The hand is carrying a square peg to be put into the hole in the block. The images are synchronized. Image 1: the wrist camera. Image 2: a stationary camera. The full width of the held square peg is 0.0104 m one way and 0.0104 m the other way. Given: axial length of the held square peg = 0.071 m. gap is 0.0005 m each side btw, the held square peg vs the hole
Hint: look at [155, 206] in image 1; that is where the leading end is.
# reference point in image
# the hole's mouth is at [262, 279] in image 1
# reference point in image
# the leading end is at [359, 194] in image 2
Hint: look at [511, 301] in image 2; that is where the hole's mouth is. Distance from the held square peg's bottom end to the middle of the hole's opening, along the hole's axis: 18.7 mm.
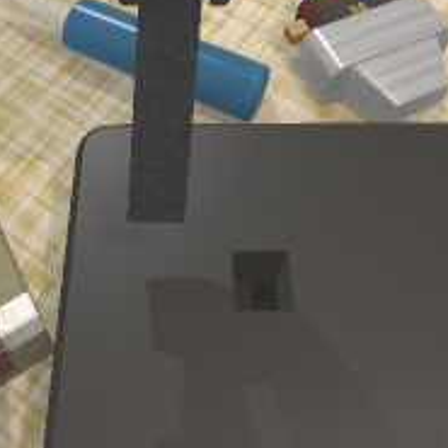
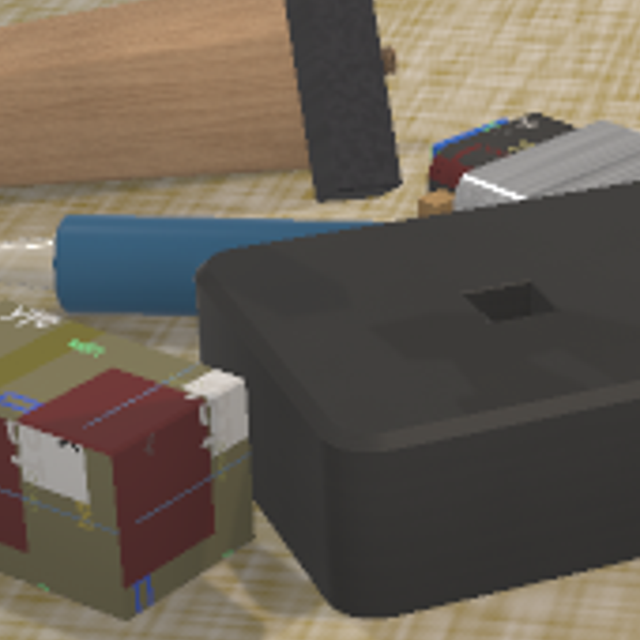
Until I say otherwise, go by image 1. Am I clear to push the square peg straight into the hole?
No. Tilt the square peg's rear end 32° to the near side, pivoting on its leading end. Shift the square peg 22 mm right and 4 mm to the near side. Then push it straight in.
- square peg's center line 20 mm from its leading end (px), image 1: [161, 111]
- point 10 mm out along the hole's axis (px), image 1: [267, 262]
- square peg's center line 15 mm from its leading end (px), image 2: [343, 97]
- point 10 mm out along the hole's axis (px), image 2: [510, 243]
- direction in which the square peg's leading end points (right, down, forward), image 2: [0.16, 0.99, -0.01]
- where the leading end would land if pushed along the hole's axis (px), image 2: [363, 305]
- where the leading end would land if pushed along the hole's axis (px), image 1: [157, 244]
